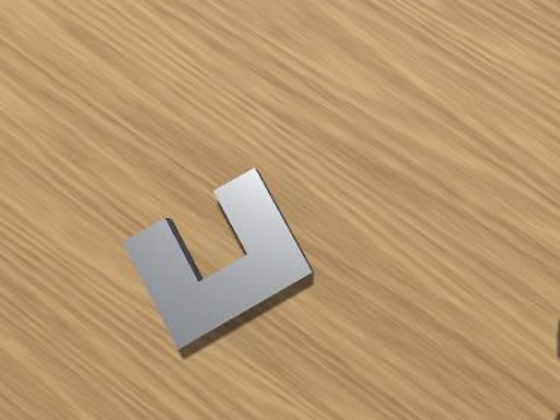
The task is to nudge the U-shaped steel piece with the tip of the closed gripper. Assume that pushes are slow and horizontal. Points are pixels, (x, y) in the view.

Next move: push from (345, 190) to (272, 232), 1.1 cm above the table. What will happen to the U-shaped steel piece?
It slides along with almost no turn.
